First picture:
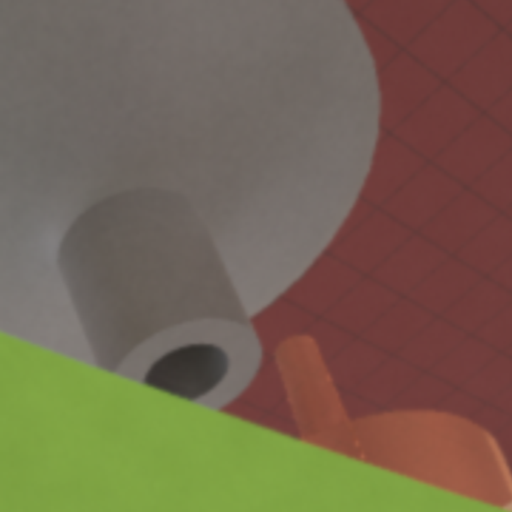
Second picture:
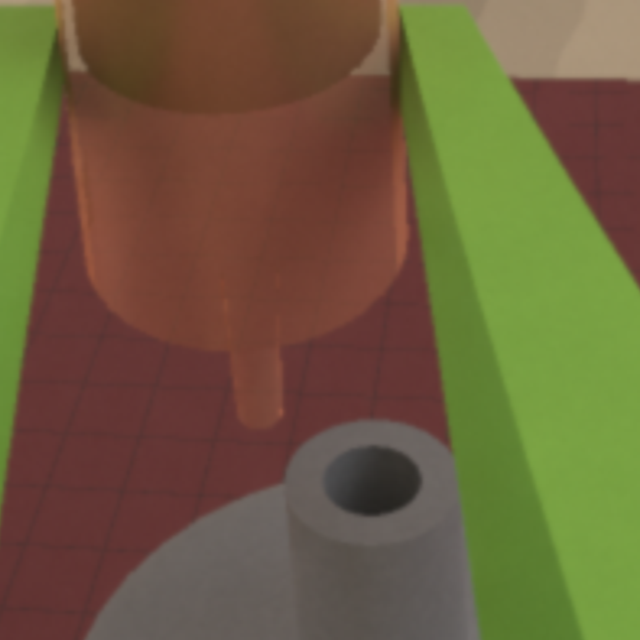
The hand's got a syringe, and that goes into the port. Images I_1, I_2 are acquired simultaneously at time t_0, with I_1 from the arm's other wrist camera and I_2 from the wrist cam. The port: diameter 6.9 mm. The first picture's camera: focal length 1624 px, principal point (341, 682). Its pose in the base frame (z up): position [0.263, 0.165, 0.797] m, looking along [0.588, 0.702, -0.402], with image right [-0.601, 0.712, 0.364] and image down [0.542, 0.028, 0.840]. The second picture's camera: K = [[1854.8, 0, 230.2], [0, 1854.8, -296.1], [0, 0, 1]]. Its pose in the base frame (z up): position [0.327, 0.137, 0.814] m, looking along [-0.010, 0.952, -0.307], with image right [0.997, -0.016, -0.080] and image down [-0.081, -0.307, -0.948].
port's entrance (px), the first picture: (186, 374)
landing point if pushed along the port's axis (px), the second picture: (263, 449)
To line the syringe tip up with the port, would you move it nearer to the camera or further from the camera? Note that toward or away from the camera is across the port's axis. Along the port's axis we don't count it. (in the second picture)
nearer
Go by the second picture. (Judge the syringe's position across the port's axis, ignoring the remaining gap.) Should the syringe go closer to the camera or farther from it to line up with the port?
Closer
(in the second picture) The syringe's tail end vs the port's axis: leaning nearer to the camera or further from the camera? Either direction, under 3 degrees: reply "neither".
nearer
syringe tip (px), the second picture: (260, 412)
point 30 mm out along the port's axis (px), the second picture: (345, 100)
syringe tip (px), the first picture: (295, 349)
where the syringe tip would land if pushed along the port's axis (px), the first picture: (280, 318)
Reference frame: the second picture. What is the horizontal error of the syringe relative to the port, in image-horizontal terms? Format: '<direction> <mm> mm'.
left 7.5 mm
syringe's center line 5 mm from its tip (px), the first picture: (314, 400)
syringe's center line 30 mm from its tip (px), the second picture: (231, 56)
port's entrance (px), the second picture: (372, 480)
